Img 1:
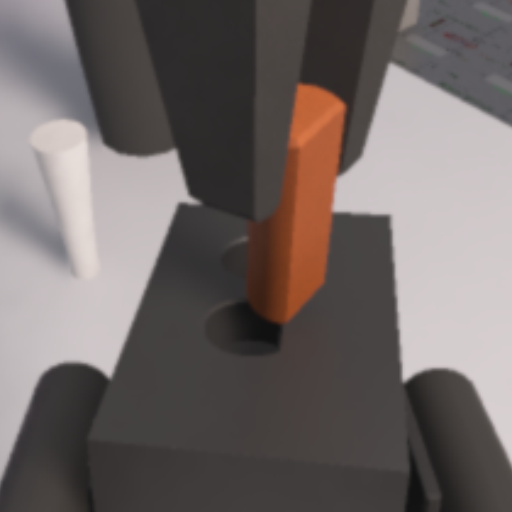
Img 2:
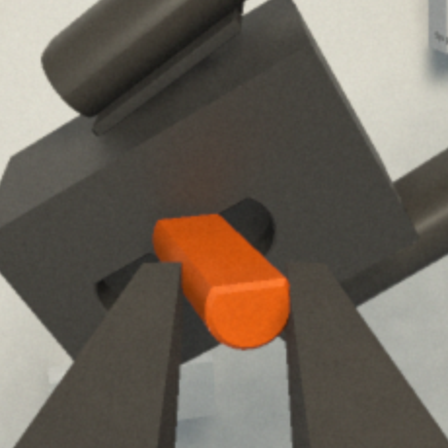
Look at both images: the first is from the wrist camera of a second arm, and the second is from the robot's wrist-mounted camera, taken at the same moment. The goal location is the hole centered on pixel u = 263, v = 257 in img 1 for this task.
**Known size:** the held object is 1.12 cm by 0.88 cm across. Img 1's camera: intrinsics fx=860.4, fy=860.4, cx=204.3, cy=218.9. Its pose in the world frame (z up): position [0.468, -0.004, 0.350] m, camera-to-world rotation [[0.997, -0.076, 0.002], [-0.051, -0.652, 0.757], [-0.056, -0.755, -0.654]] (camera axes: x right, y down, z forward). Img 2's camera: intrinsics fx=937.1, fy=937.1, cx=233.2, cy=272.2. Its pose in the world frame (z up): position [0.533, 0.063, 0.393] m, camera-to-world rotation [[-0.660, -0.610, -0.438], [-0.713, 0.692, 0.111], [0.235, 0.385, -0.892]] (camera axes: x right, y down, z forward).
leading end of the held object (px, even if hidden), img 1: [286, 294]
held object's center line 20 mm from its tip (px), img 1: [293, 192]
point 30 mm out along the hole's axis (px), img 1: [267, 71]
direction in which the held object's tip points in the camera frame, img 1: [0.02, 0.70, 0.72]
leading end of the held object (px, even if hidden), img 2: [188, 235]
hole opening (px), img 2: [136, 288]
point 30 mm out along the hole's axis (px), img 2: [126, 404]
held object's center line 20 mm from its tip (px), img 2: [223, 276]
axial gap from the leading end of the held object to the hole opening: 1.7 mm
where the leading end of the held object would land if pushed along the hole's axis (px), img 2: [188, 230]
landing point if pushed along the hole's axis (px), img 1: [285, 304]
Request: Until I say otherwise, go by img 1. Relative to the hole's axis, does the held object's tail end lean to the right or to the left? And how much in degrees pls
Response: right, 1°
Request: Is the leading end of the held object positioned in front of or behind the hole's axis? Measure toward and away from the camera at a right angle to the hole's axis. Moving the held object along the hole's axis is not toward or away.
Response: in front
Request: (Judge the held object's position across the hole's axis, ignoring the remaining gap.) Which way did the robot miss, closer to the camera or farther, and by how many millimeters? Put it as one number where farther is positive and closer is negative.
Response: -12.7 mm
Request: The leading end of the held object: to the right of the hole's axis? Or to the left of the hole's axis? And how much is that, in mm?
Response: right, 3.5 mm
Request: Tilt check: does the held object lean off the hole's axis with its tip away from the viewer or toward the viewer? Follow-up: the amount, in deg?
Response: away, 17°
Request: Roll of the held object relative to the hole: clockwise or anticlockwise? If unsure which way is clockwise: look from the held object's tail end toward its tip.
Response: clockwise
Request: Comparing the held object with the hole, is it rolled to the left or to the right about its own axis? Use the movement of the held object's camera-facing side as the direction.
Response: left
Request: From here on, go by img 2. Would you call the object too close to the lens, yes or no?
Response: Yes
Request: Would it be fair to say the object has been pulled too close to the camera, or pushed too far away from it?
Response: pulled
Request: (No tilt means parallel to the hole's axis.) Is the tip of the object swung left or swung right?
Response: It's swung left.
